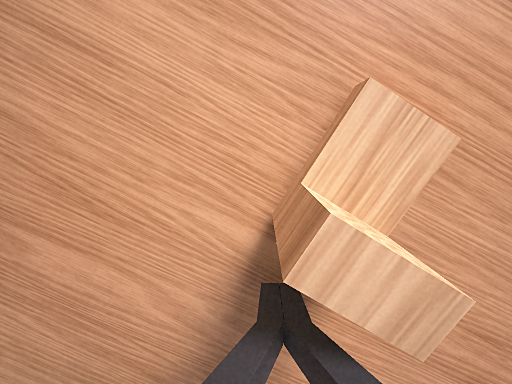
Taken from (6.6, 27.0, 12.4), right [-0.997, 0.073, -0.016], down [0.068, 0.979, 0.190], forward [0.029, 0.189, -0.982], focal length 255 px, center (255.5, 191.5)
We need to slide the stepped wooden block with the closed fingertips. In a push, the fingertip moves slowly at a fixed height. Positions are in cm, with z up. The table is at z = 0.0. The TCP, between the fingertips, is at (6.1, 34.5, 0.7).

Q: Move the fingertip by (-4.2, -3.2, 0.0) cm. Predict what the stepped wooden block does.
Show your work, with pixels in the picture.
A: The push goes from (278, 292) to (362, 227).
In the picture, it goes mostly right.
The center of mass is at (353, 210). Projected to the push's height, it's at (341, 201).
The push's line passes below the center of mass.
Pushing right, below the center of mass, turns it counterclockwise.
Answer: It slides, and turns counterclockwise by about 30° (seen from above).
